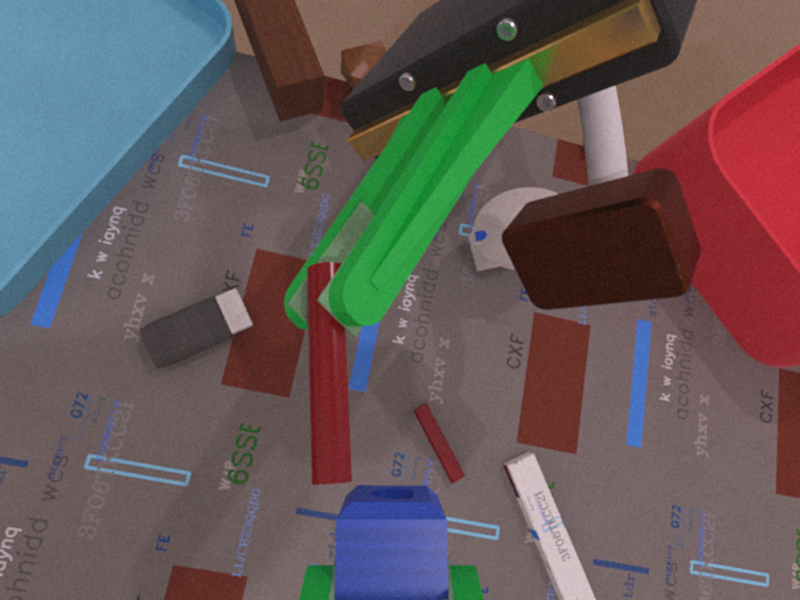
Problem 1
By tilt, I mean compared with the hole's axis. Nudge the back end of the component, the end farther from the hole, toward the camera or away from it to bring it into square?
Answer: Toward the camera
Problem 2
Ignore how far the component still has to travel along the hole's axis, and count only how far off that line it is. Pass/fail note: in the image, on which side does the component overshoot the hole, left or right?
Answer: Left
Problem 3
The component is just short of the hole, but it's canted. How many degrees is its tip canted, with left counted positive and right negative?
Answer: -4°
